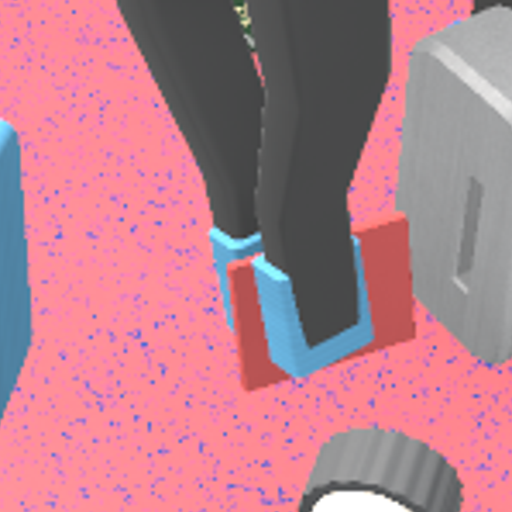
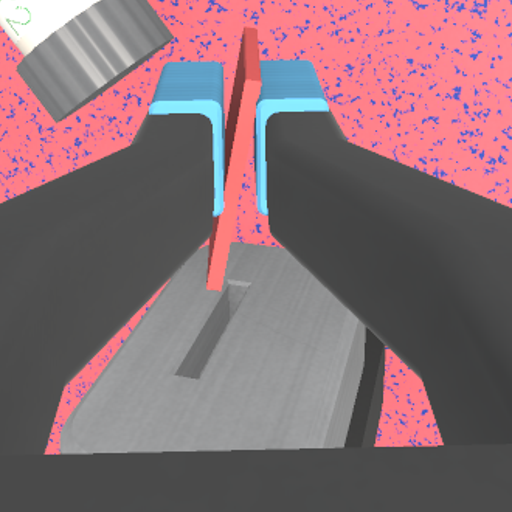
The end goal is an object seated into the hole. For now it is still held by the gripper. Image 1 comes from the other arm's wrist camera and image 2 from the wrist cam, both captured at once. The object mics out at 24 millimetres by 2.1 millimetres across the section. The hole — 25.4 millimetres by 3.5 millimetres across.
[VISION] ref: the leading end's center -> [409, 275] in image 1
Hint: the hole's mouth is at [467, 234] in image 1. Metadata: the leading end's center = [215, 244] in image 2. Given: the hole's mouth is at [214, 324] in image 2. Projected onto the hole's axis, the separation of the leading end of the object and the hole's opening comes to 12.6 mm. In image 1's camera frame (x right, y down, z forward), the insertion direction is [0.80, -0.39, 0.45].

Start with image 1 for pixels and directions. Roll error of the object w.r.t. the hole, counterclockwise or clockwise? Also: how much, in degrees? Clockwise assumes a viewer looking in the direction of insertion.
counterclockwise, 18°
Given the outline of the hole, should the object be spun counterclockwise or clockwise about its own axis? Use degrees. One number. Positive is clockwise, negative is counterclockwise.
18
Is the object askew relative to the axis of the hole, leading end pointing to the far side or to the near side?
near side
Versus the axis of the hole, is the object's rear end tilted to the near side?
no
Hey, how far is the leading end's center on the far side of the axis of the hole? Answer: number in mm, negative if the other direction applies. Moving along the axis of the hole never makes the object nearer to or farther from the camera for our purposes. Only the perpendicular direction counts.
2
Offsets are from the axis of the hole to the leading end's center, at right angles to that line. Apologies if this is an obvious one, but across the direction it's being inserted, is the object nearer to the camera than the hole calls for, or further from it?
further
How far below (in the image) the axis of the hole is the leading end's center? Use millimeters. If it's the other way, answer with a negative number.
2
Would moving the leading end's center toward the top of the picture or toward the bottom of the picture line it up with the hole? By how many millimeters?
up, 2 mm
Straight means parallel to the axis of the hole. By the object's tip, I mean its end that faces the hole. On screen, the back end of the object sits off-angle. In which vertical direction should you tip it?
Down
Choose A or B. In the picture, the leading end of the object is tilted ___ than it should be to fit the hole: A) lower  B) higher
A
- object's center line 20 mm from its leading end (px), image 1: [302, 309]
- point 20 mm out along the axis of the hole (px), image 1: [374, 281]
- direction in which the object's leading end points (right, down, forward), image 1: [0.90, -0.27, 0.33]
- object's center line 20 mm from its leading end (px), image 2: [237, 128]
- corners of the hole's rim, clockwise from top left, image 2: [228, 281], [248, 284], [196, 376], [173, 372]
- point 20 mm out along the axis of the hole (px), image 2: [210, 209]
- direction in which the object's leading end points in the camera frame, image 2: [-0.17, 0.91, 0.37]
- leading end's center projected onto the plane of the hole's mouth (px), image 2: [217, 314]
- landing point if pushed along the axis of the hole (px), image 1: [466, 246]
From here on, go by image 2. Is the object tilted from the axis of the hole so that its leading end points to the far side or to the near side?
far side
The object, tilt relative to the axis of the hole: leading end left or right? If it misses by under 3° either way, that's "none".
left
